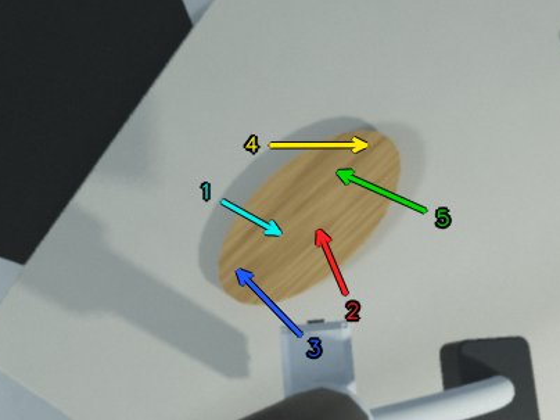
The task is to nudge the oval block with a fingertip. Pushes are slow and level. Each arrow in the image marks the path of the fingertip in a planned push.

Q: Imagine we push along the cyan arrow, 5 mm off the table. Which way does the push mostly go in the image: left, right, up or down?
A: right

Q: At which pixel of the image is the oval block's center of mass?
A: (311, 216)

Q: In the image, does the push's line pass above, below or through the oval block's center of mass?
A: Below it

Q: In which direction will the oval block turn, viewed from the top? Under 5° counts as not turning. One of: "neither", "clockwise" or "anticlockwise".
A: anticlockwise
